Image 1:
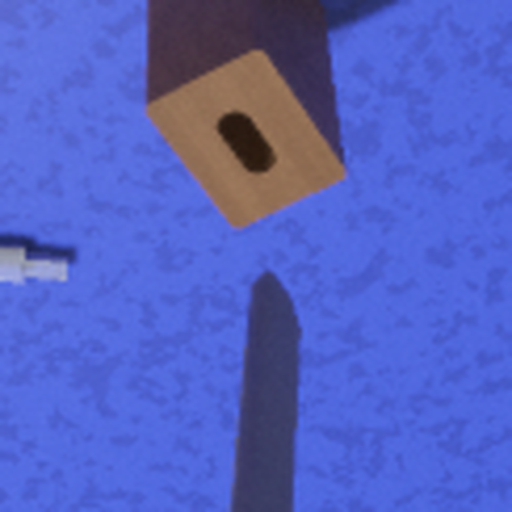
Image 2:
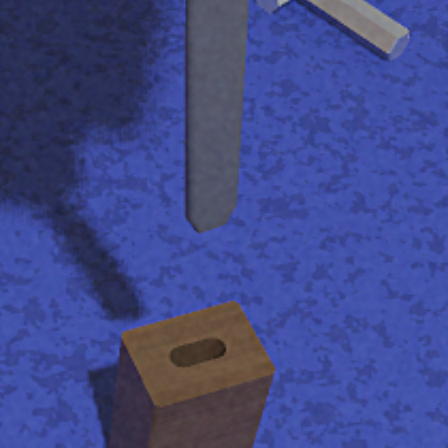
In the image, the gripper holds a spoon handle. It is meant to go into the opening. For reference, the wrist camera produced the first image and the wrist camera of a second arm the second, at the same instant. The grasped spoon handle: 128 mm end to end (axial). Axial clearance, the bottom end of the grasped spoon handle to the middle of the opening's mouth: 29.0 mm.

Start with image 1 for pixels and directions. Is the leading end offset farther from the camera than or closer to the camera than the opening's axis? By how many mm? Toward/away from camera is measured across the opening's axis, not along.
1.6 mm closer
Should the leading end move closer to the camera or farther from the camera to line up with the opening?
farther
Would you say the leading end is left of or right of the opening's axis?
right
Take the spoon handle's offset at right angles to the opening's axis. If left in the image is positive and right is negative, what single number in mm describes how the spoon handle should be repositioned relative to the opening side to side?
+2.4 mm
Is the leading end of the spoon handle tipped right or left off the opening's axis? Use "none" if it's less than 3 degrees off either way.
right
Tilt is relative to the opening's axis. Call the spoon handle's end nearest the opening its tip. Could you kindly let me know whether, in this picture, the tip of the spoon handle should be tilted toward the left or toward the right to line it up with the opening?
The tip should be tilted toward the left.
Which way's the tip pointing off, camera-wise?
Away from the camera.
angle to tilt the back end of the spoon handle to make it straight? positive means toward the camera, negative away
-6°
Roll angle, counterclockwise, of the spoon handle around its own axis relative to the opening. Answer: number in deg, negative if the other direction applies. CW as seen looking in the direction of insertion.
0
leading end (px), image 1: (277,288)
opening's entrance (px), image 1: (247,142)
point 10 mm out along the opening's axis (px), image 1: (249,193)
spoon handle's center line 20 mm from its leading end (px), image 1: (269,407)
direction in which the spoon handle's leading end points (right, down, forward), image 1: [0.07, -0.53, 0.84]
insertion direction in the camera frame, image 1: [-0.02, -0.62, 0.79]
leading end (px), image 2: (210,225)
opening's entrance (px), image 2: (197,352)
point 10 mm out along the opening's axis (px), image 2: (205,316)
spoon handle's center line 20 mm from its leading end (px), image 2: (213,136)
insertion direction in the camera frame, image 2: [-0.05, 0.57, 0.82]
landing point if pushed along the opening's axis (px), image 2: (189,340)
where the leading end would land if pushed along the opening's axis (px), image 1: (266,130)
